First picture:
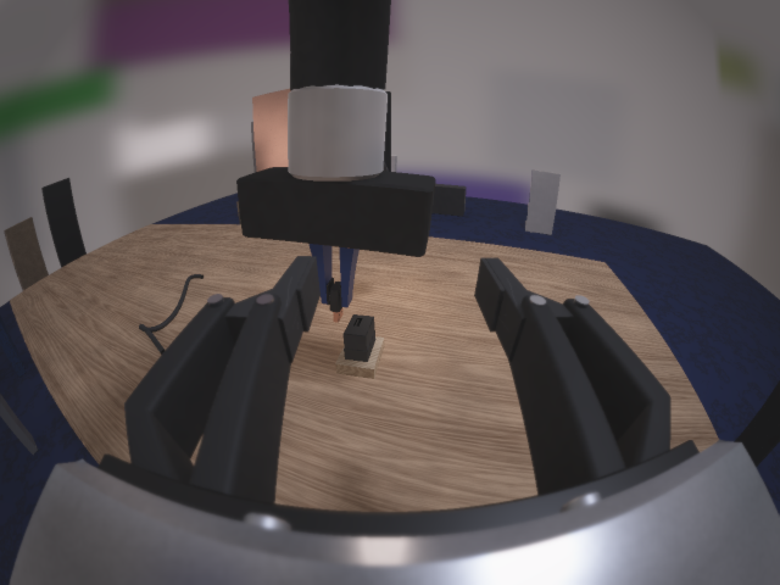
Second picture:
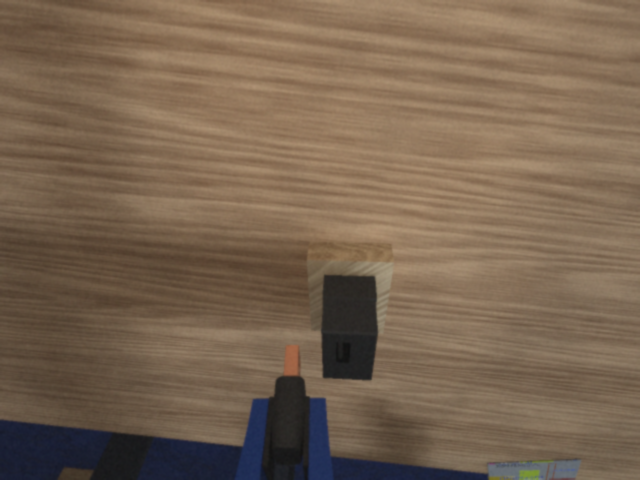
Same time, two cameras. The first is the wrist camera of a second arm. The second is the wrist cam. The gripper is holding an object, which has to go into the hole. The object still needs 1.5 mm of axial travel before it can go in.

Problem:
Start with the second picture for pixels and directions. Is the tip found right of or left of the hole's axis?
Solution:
left
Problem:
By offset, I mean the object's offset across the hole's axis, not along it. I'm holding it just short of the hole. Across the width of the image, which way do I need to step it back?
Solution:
To the right.
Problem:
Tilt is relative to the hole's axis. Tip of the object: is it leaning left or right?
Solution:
Left.
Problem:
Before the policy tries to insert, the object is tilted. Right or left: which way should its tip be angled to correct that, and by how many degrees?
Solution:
Right, 4 degrees
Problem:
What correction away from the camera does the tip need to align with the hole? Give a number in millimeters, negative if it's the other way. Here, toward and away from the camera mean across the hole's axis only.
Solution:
-1.0
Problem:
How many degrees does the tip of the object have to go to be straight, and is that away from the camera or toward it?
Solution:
2°, away from the camera
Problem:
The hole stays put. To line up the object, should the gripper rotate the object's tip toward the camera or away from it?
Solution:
Rotate the tip 2° away from the camera.
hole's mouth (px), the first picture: [358, 322]
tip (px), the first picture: [338, 318]
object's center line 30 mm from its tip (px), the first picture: [337, 287]
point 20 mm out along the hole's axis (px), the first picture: [356, 300]
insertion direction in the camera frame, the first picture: [0.00, 0.88, 0.47]
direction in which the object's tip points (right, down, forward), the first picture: [-0.06, 0.85, 0.52]
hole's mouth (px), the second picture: [343, 352]
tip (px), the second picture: [293, 354]
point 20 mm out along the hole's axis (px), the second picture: [342, 411]
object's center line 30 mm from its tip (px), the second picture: [287, 451]
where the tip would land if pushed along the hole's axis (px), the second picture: [294, 350]
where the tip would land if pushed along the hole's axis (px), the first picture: [338, 319]
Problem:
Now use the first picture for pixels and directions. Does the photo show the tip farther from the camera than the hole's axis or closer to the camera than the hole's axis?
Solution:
farther
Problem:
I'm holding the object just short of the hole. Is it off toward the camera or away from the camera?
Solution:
It's off away from the camera.
